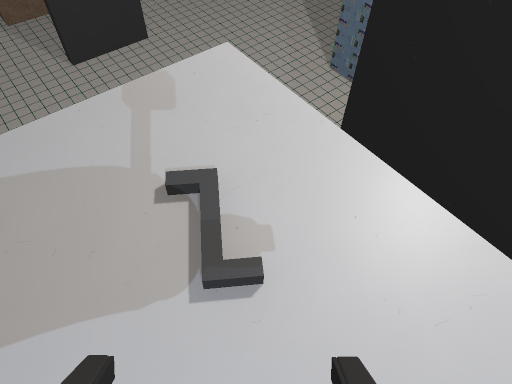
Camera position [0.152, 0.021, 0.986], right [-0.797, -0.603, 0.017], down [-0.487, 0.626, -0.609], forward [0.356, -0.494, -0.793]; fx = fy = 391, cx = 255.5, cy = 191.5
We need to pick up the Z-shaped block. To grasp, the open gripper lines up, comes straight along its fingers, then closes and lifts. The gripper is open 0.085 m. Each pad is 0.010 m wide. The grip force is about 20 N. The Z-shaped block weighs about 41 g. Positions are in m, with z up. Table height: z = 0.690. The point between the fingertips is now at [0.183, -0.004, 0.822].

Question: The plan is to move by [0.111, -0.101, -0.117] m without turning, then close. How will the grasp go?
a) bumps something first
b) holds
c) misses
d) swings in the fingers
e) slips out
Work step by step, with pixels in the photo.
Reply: Open fingertips: [157, 218] and [256, 219]
Their height above the table: 0.015 m
Way in: clear.
The fingers overlap it by 0.004 m from their tips.
Width at the pads: 0.017 m
Once gripped, the pads press on it about 5° from head-on.
Weight: about 41 g
Center of mass: [210, 223]
The pads can hold that.
Answer: b

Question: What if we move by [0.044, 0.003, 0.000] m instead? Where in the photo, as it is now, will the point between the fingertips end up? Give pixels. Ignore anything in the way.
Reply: [139, 307]

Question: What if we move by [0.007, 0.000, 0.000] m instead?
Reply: [210, 356]

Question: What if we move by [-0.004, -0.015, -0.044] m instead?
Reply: [252, 369]

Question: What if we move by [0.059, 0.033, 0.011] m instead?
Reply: [47, 334]
